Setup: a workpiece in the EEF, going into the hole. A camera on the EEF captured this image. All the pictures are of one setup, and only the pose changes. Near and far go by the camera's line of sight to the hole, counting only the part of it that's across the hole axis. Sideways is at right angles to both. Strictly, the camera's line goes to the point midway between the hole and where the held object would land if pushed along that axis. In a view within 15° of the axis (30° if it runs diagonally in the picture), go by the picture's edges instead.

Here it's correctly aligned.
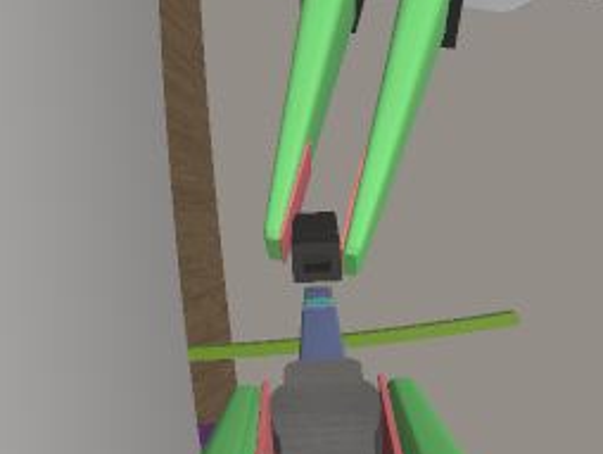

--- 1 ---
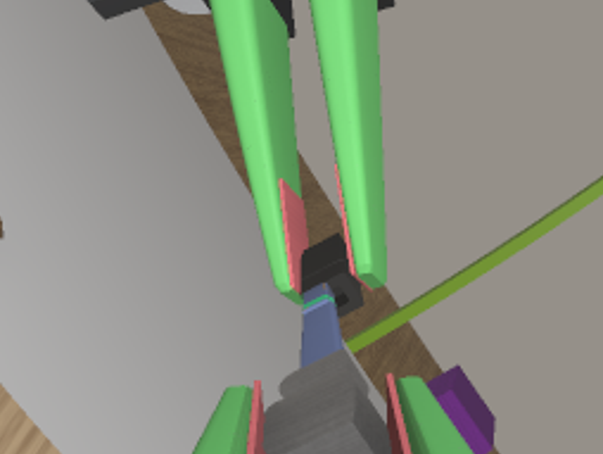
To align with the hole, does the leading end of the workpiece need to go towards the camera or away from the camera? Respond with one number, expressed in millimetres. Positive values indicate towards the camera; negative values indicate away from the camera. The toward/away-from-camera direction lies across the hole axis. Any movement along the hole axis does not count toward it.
-6
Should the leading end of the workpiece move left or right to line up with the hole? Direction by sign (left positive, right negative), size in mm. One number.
-3
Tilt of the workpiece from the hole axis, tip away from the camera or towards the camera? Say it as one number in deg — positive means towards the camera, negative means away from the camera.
-2.4
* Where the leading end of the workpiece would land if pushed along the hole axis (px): (317, 274)

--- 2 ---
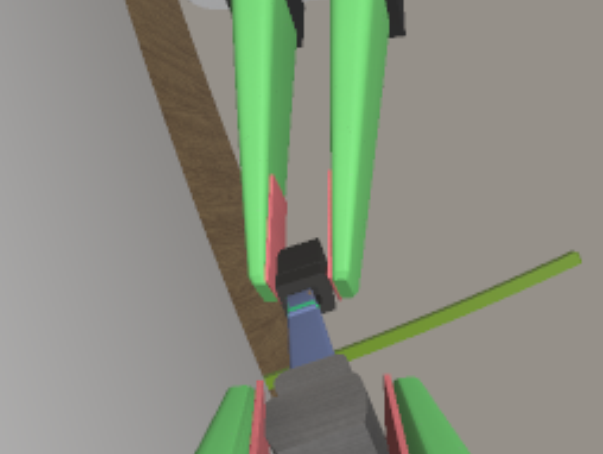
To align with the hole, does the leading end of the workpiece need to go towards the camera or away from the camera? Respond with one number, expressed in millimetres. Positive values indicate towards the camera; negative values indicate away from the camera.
-4
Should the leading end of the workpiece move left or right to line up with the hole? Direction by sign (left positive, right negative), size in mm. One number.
-1
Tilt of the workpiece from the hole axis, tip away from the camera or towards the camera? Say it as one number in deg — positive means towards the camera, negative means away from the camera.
-0.8
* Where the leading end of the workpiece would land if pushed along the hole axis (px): (300, 280)

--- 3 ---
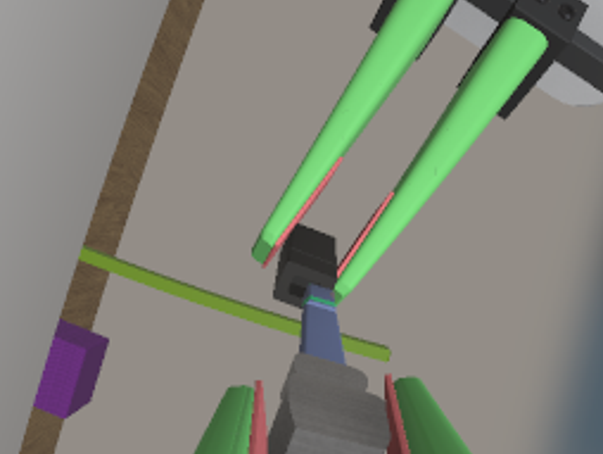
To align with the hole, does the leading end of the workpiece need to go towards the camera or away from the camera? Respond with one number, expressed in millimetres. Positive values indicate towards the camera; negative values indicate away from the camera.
-1
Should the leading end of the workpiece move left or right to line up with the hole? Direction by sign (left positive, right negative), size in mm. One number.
3
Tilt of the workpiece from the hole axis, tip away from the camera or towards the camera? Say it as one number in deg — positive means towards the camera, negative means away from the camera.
-2.0
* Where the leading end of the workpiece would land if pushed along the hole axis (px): (318, 286)

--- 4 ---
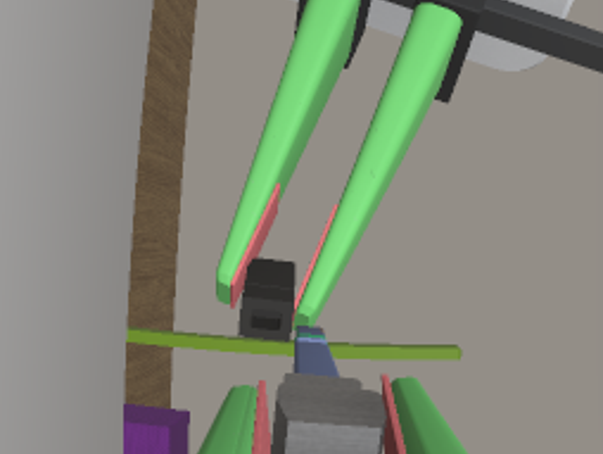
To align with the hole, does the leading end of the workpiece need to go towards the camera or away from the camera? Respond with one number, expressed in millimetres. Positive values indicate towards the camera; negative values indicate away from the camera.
1
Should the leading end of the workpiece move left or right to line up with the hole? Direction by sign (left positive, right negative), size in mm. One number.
8
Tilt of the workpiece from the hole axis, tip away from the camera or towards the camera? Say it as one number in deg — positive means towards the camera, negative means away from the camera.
-9.6
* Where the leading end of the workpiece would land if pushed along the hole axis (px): (308, 325)

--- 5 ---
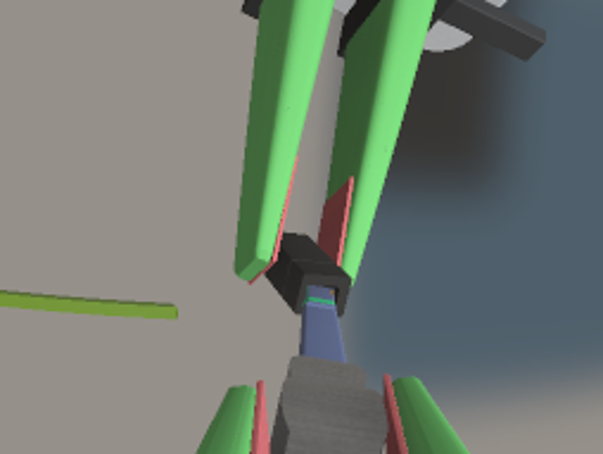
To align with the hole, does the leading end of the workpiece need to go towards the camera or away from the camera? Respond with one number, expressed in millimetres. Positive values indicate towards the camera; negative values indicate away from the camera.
-2
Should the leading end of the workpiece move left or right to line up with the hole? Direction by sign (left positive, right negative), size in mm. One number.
-1
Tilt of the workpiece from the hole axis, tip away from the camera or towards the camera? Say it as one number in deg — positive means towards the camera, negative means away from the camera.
-16.2
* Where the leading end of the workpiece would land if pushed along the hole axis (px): (315, 291)

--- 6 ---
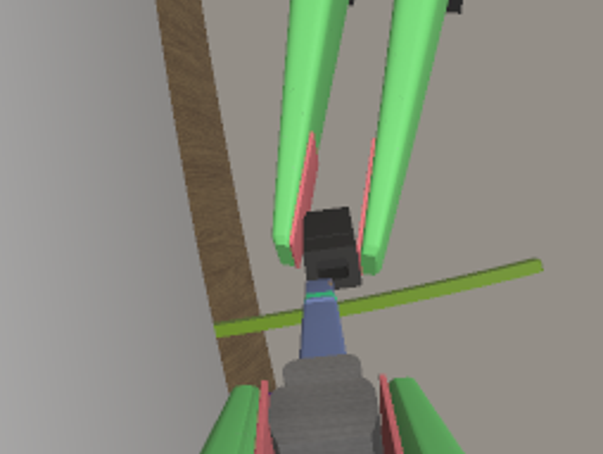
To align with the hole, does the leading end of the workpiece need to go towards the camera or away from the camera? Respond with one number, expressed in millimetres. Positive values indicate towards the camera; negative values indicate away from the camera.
2
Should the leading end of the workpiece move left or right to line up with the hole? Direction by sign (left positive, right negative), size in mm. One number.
-3
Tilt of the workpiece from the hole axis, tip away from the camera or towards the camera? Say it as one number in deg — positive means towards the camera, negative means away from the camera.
-1.0
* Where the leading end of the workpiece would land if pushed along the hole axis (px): (319, 281)
